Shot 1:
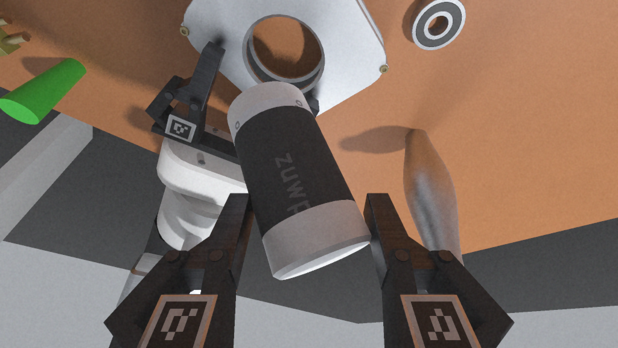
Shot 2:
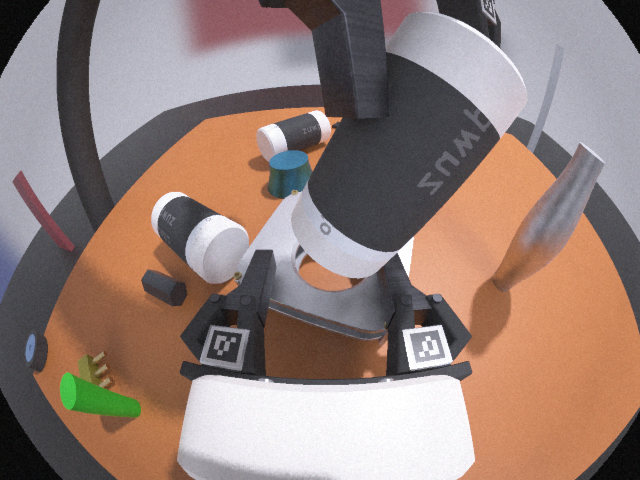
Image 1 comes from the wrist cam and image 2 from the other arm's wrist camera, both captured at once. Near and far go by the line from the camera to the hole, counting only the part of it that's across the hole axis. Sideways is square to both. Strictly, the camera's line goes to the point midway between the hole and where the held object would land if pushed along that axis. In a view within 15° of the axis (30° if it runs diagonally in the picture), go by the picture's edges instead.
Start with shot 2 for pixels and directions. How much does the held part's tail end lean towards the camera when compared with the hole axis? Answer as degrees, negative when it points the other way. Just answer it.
-5

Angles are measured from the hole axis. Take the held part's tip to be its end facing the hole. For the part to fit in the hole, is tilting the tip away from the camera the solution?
Yes

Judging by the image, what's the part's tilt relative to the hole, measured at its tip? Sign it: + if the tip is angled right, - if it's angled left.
-28°

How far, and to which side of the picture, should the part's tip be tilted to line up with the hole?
28° to the right

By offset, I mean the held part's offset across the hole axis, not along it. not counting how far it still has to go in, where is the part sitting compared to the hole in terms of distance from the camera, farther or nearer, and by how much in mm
nearer, 14.3 mm

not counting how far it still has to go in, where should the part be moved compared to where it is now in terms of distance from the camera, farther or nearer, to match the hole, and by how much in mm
farther, 14.3 mm

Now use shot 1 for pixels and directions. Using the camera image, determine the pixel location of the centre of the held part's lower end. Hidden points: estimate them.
(267, 111)

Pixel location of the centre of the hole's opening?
(283, 60)

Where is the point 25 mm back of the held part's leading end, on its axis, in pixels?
(280, 145)

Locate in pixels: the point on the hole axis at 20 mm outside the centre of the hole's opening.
(278, 78)

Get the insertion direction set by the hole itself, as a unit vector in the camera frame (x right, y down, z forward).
[0.09, -0.79, 0.61]

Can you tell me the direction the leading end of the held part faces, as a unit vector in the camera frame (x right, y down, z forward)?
[-0.35, -0.84, 0.41]

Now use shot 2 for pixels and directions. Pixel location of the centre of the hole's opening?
(333, 253)

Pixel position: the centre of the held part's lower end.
(338, 235)

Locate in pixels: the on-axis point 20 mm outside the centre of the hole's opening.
(333, 231)

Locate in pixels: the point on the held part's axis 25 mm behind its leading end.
(369, 194)

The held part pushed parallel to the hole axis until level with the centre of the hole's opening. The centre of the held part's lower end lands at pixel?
(337, 274)

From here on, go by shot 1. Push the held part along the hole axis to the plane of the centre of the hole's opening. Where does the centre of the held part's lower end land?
(276, 79)

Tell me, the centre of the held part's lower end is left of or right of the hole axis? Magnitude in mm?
0.5 mm left
